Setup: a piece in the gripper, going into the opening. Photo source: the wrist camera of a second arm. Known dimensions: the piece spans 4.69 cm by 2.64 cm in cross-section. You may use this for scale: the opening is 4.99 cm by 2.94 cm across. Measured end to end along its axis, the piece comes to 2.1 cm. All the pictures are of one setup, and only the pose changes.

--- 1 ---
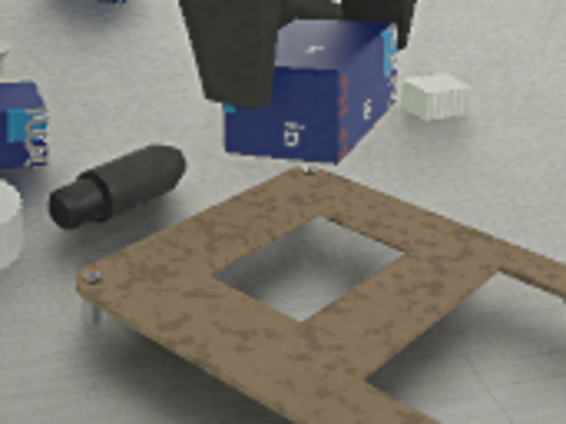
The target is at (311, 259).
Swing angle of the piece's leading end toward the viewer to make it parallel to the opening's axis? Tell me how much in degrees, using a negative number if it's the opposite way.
-3.9
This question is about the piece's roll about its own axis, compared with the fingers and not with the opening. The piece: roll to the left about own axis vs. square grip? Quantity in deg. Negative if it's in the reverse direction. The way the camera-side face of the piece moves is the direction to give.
-16.1
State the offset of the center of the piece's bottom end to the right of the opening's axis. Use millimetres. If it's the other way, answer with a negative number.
-2.9
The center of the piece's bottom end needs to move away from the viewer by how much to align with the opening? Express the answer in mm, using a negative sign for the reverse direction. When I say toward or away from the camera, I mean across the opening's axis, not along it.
12.2
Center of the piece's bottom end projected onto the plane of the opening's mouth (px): (296, 281)

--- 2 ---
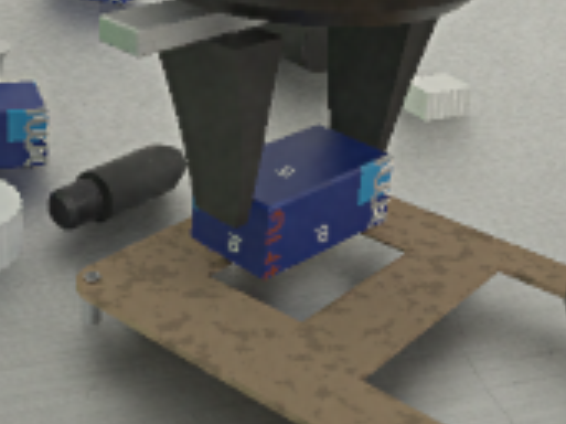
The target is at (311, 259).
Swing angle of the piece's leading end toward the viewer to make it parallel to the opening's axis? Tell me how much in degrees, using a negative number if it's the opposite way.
1.4
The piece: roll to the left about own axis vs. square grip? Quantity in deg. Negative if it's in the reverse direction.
0.0
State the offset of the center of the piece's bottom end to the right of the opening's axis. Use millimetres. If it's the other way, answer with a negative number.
-6.4
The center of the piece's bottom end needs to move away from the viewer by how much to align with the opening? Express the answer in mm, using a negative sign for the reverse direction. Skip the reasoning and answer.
-3.6
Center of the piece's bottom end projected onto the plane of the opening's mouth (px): (287, 249)

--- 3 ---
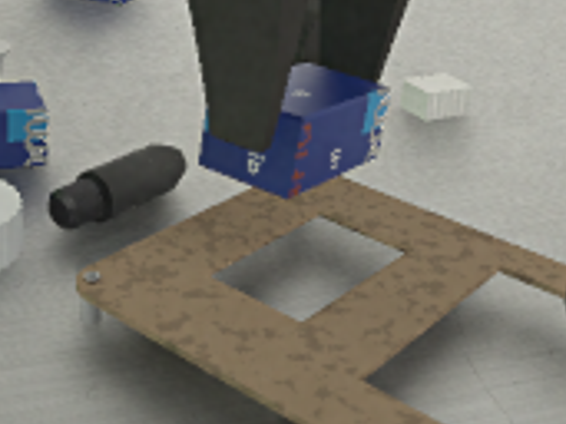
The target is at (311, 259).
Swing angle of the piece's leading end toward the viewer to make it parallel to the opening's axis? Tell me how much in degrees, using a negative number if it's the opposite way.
-4.8
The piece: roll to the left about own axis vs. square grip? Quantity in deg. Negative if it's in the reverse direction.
-0.8
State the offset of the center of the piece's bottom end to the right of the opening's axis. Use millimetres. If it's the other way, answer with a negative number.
-8.2
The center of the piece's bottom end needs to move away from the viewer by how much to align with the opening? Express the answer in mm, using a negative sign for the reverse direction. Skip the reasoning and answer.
-5.6
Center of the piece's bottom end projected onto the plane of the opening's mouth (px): (281, 244)

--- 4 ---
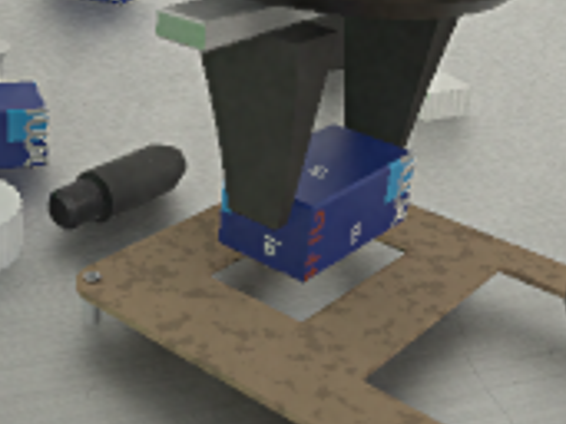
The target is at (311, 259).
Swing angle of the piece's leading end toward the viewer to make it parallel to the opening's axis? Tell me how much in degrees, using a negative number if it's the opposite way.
0.0
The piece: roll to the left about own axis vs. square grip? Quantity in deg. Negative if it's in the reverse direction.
0.0
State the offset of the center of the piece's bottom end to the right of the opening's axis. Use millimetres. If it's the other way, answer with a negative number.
0.0
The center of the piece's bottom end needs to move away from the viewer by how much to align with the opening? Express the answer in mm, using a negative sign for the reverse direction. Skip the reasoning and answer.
0.0
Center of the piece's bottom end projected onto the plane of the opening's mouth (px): (311, 259)

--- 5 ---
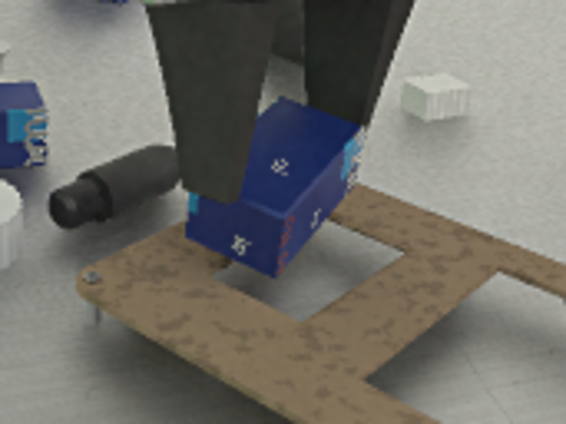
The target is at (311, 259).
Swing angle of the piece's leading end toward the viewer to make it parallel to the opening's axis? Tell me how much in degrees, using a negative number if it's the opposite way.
11.7
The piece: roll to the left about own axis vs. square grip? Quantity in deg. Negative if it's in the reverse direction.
-11.4
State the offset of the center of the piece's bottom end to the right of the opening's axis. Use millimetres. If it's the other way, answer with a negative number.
-11.4
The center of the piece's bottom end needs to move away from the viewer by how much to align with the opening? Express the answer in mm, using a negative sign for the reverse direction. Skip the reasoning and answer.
-8.0
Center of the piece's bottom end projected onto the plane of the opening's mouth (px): (270, 239)

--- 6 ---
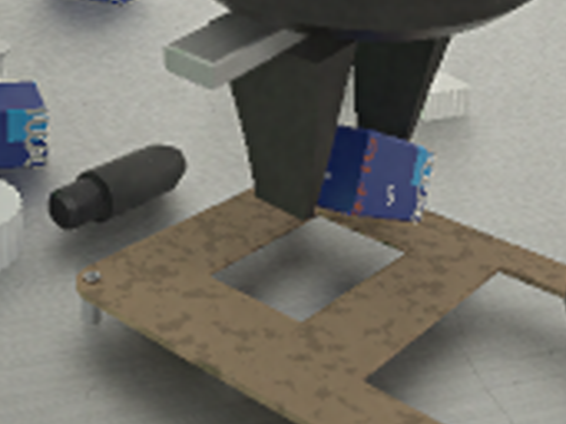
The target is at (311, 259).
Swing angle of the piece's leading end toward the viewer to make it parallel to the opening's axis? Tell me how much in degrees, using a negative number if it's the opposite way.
-24.3
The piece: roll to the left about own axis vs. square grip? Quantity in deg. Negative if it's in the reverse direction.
-8.9
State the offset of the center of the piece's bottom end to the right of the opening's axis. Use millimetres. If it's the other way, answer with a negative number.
6.2
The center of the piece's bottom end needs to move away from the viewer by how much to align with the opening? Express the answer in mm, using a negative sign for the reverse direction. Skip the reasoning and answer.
-5.4
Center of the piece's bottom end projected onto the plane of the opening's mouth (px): (335, 252)

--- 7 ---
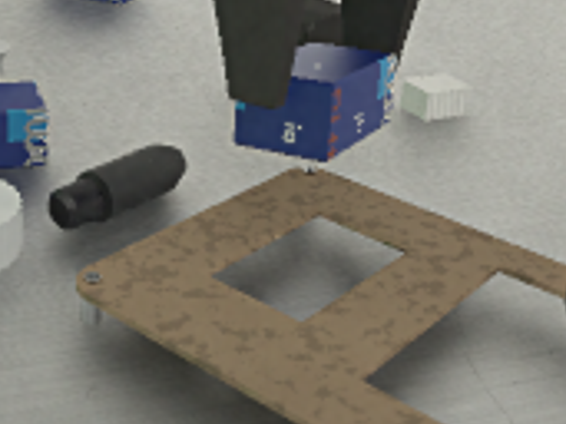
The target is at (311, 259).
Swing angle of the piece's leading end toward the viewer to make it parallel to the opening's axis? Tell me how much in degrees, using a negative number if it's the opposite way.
-6.9
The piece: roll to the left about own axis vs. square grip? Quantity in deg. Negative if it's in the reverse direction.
-11.2
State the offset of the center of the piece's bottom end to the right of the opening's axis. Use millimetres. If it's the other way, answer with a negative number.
-3.1
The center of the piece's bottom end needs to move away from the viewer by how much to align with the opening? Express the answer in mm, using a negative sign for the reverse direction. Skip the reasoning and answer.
-24.7
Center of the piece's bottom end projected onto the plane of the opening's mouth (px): (305, 215)

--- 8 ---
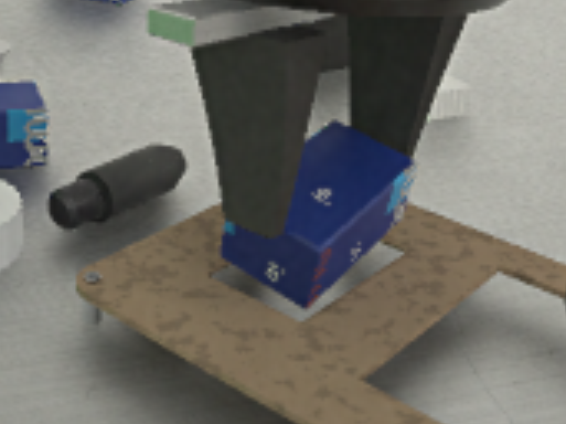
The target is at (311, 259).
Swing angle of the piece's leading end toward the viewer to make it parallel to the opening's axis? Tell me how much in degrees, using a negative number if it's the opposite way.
13.0
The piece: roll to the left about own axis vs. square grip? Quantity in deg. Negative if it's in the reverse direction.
-6.7
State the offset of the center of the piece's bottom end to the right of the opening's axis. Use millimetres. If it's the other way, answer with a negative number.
-0.1
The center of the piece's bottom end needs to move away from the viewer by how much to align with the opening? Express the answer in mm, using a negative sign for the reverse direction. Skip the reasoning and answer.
-0.2
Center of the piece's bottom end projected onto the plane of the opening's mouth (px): (310, 258)
